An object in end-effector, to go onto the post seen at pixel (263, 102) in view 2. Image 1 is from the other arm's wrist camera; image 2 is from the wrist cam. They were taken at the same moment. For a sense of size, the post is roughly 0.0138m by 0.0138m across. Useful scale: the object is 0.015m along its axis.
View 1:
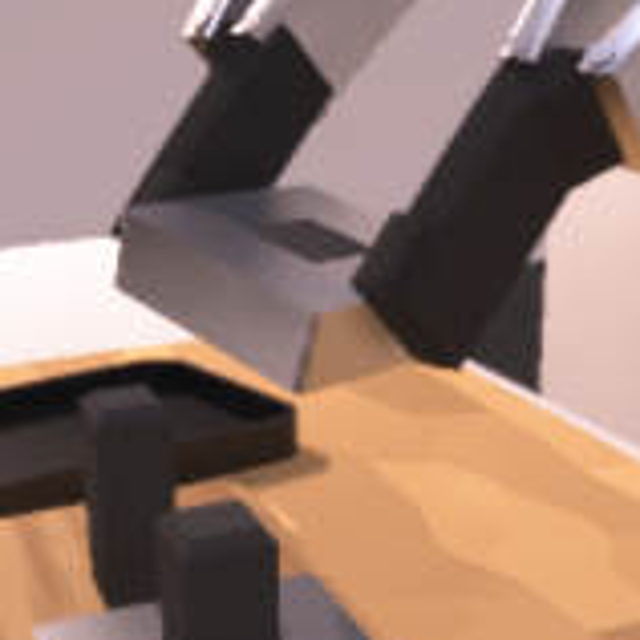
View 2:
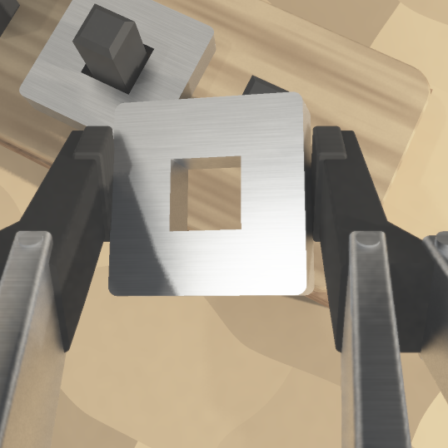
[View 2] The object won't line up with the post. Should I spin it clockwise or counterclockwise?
Spin it 26° clockwise.
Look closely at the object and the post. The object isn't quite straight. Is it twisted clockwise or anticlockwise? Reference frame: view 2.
anticlockwise
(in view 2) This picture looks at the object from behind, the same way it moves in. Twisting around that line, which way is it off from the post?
Counterclockwise.
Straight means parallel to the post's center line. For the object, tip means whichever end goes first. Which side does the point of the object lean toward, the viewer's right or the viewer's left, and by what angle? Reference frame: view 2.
The viewer's right, 12°
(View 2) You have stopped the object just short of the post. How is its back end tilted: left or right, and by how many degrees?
Left, 12°
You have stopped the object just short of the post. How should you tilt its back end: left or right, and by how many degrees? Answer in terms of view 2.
Right, 12°
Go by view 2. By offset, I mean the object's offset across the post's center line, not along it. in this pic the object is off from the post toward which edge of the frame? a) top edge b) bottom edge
b
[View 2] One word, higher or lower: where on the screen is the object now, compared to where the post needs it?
lower
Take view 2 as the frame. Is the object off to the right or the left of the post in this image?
The left
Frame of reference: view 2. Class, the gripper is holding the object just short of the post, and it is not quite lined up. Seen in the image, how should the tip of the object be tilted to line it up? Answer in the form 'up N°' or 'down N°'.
down 3°
